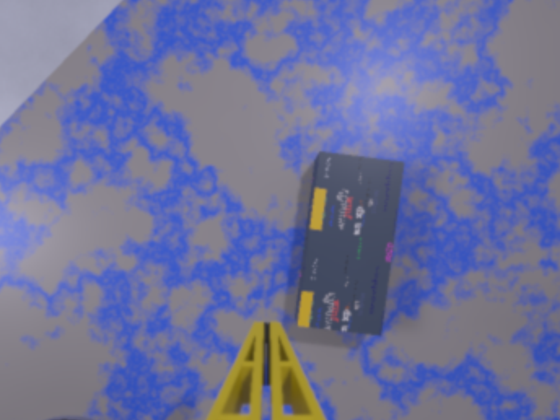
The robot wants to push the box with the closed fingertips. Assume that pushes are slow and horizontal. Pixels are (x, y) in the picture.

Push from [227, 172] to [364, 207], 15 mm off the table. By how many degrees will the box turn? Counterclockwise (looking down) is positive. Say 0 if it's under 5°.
-31
